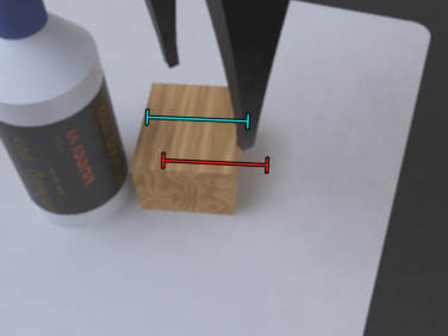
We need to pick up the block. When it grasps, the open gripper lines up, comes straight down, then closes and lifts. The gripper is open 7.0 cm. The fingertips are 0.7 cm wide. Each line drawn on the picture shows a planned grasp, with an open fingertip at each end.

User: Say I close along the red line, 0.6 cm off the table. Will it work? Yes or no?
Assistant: No
